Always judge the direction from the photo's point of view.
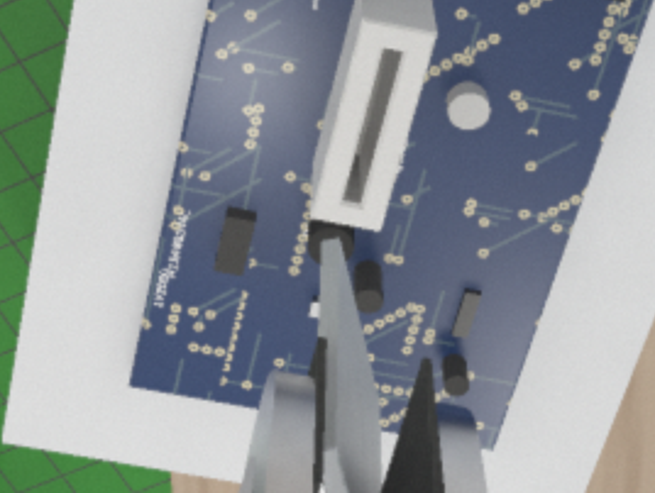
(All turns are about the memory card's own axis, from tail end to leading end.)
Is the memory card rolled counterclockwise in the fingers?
yes
